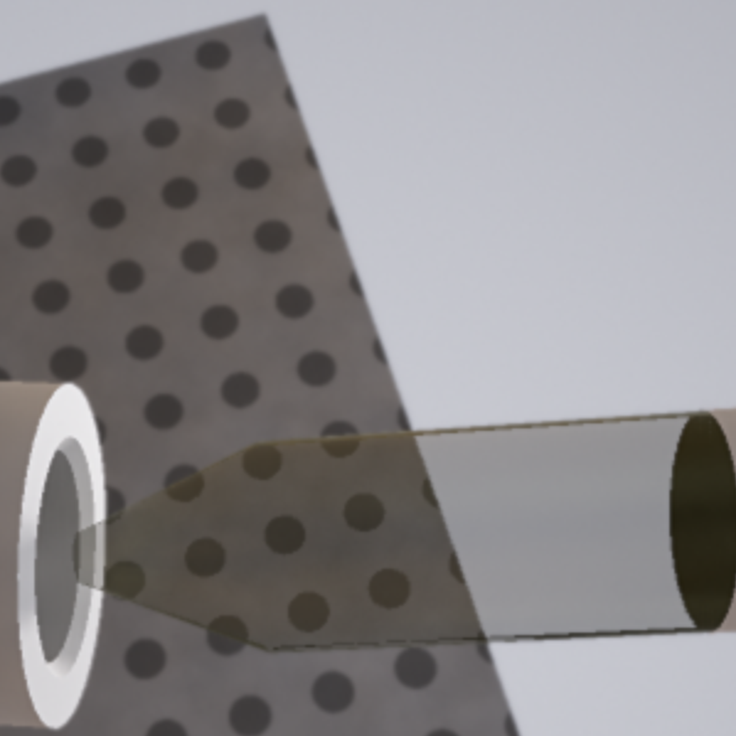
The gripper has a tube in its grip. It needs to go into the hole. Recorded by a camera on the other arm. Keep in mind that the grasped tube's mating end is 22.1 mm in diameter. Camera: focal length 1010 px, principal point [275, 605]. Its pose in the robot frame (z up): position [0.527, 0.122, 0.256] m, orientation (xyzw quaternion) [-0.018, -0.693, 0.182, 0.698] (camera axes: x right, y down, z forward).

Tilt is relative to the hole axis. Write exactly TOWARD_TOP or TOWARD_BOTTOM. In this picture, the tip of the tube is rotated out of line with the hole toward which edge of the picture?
TOWARD_BOTTOM
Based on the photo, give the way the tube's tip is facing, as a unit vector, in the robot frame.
[-0.09, -0.25, -0.96]
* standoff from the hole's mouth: 1.3 mm
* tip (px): [80, 558]
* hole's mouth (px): [68, 557]
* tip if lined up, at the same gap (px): [80, 558]
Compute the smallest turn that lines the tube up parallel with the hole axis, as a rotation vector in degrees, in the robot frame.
[-5, -5, 2]
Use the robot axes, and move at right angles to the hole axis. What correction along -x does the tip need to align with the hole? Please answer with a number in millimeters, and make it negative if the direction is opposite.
-0.2
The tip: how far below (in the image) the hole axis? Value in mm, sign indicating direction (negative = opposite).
0.0
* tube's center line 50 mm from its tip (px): [559, 530]
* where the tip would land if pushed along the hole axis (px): [69, 557]
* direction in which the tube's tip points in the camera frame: [-0.99, 0.05, 0.10]
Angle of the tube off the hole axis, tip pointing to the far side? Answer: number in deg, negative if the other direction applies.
3.6
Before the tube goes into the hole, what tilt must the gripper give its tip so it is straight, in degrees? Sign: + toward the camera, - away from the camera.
+3.6°
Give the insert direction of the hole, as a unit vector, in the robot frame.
[0.00, -0.34, -0.94]
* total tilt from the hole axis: 7.1°
